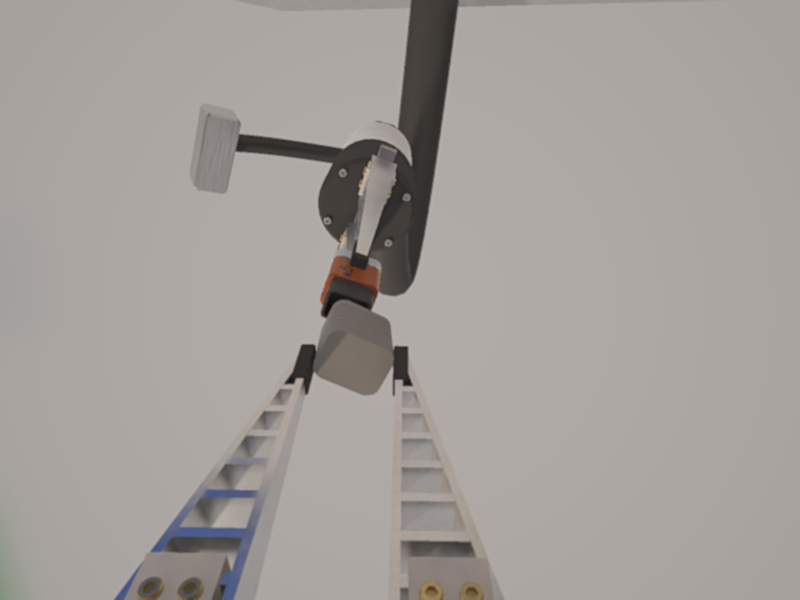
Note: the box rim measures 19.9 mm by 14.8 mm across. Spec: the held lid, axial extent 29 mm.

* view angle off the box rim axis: 31°
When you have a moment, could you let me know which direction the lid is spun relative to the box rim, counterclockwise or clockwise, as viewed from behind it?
Clockwise
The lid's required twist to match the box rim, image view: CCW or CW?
CCW
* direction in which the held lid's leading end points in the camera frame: [-0.06, -0.37, 0.93]
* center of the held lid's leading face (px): (356, 329)
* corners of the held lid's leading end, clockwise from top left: (338, 295), (395, 321), (372, 361), (316, 337)
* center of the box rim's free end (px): (346, 309)
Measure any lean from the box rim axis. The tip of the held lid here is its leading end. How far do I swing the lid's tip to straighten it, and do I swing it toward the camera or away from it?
9°, toward the camera
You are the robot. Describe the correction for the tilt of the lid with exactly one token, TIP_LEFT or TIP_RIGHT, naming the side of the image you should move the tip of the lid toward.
TIP_RIGHT
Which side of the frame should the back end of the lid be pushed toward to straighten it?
Left
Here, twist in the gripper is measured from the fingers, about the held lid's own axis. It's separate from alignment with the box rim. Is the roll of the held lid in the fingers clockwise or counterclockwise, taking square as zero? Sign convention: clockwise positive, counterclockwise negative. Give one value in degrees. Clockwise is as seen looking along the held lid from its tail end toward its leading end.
27
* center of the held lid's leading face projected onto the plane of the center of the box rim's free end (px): (358, 315)
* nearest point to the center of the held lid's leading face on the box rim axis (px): (343, 324)
